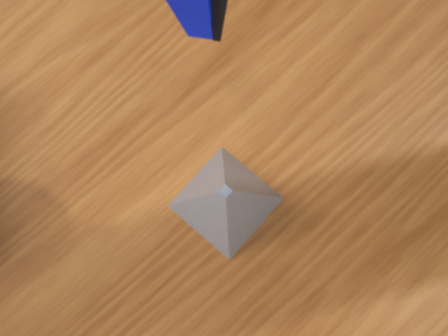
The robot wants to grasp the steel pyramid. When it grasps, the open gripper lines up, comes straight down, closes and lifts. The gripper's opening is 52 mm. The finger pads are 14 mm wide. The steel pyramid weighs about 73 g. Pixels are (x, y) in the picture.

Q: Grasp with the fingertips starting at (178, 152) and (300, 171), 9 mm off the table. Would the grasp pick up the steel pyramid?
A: No.
